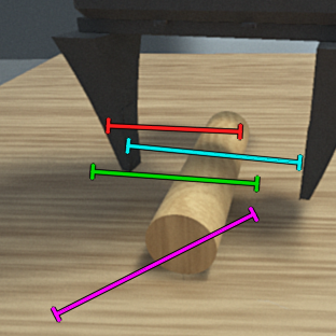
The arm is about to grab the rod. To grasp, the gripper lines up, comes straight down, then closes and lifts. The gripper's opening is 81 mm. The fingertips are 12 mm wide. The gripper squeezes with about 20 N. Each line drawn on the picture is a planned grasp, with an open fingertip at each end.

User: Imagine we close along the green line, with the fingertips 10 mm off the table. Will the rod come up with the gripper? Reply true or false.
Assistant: true
